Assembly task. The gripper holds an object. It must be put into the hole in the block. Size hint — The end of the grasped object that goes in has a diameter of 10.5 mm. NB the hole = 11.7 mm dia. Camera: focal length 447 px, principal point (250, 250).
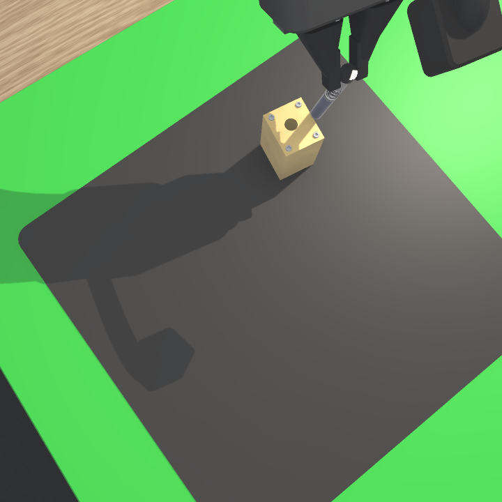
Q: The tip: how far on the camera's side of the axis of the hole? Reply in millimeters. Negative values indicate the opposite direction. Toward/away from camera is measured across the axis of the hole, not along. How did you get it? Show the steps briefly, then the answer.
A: Tip at (315, 114), hole at (291, 124)
Gap along the axis ≈ 1.0 mm
Pushed straight in, it lands at (315, 114)
Its miss has a component of 15.7 px farther from the camera
Scale that way ≈ 1.05 px/mm
Offset = 15.7 / 1.05 = 15.0 mm
Answer: -15.0
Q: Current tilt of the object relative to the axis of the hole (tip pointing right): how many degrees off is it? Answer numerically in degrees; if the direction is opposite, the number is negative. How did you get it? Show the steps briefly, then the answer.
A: Tip at (315, 114)
50 mm back along its center line: (336, 87)
If it were straight, that would be at (325, 83)
The difference has a component of 11.3 px right
At about 1.29 px/mm, that's 11.3 / 1.29 = 8.8 mm
Its top leans asin(8.8 / 50) = 10° that way, so its tip points left
Answer: -10
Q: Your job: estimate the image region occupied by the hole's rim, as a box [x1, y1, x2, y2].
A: [284, 118, 297, 130]
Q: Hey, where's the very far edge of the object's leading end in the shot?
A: (316, 109)
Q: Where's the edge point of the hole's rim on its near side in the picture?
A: (289, 130)
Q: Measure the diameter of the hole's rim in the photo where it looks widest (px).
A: 13
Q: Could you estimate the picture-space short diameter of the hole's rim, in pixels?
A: 12
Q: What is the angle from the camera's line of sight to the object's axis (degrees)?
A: 30
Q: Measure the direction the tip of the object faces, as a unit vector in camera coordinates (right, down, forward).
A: [-0.18, 0.12, 0.98]
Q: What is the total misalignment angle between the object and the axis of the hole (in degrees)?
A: 10
